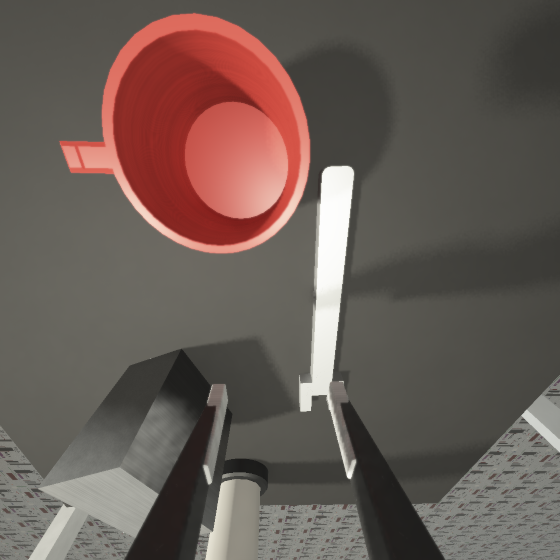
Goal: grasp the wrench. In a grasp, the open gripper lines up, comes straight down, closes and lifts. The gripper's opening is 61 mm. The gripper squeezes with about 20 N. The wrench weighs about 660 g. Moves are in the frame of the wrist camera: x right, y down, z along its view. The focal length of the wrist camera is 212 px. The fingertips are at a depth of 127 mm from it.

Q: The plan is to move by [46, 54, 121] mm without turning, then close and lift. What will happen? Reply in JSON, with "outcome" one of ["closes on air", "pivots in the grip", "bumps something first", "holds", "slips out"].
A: {"outcome": "pivots in the grip"}

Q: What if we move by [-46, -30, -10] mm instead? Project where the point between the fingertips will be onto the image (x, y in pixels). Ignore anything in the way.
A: [195, 346]

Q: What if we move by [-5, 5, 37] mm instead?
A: [272, 371]

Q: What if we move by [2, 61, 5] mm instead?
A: [282, 485]

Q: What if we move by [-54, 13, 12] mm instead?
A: [195, 401]
